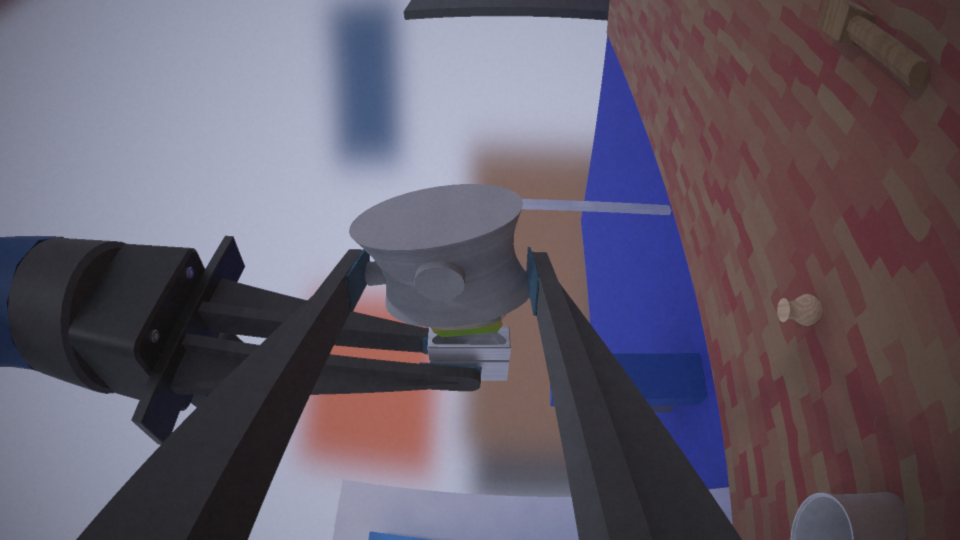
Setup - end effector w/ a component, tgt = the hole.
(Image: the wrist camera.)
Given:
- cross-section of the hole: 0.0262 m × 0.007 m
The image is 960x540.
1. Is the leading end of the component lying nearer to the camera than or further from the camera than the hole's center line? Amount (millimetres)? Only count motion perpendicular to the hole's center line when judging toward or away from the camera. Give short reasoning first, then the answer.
Leading end at (469, 330), hole at (469, 336)
Gap along the axis ≈ 7.1 mm
Pushed straight in, it lands at (469, 342)
Its miss has a component of 6.3 px nearer to the camera
Scale that way ≈ 2.31 px/mm
Offset = 6.3 / 2.31 = 2.7 mm
So: 2.7 mm nearer

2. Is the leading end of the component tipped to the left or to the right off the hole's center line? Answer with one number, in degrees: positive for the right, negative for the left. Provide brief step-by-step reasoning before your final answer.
Leading end at (469, 330)
50 mm back along its center line: (432, 215)
If it were straight, that would be at (469, 212)
The difference has a component of 36.6 px to the left
At about 3.9 px/mm, that's 36.6 / 3.9 = 9.4 mm
Its back end leans asin(9.4 / 50) = 11° that way, so its leading end points to the right
So: 11

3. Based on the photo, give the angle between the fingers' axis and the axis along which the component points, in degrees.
68

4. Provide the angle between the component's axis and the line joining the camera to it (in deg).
38

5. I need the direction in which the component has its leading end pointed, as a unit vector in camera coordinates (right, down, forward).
[0.17, 0.69, 0.70]
